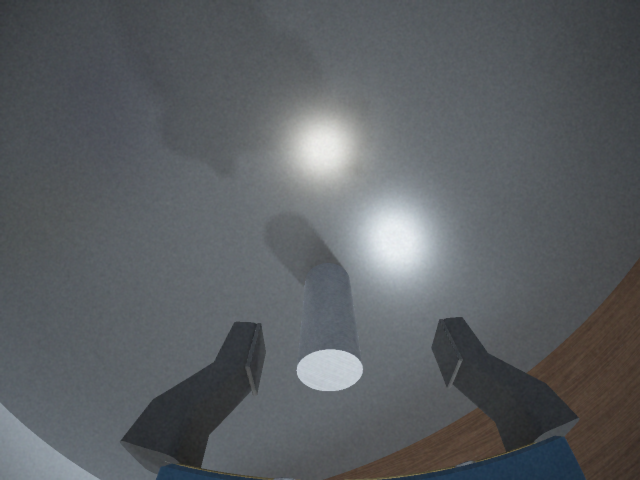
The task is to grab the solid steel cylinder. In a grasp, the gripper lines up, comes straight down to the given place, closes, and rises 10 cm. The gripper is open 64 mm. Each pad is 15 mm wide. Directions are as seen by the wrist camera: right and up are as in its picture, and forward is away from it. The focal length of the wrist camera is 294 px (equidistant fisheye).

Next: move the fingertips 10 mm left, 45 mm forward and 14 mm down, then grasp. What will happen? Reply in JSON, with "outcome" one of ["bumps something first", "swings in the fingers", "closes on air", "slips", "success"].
{"outcome": "success"}

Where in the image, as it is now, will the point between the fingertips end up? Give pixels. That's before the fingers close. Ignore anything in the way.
(321, 336)

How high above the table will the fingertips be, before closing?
64 mm

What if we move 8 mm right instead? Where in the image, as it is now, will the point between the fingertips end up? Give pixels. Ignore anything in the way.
(373, 337)

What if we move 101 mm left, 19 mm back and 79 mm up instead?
(87, 128)
